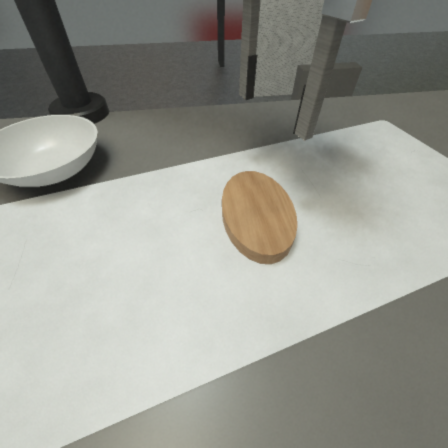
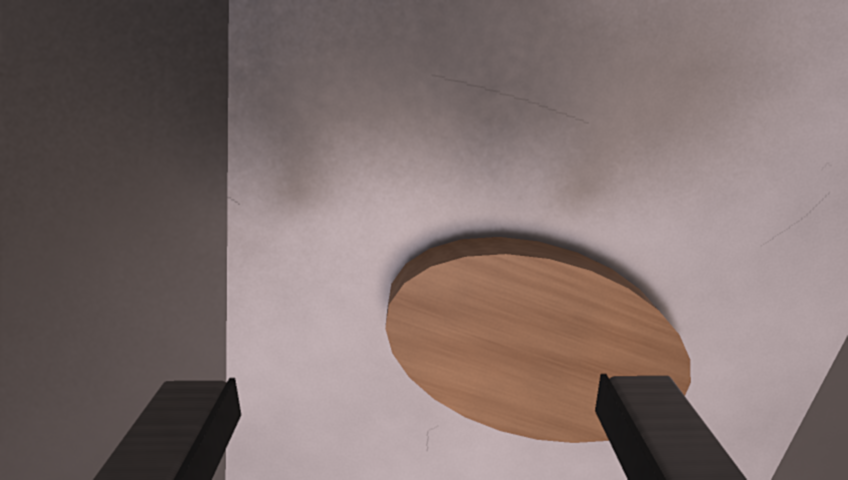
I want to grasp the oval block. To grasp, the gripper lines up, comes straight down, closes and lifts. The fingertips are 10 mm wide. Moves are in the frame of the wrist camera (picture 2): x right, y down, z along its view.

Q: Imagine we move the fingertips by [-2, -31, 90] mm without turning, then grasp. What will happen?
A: A finger hits the oval block on the way in.

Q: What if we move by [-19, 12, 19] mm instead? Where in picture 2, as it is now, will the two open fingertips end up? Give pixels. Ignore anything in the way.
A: [190, 418] and [496, 414]
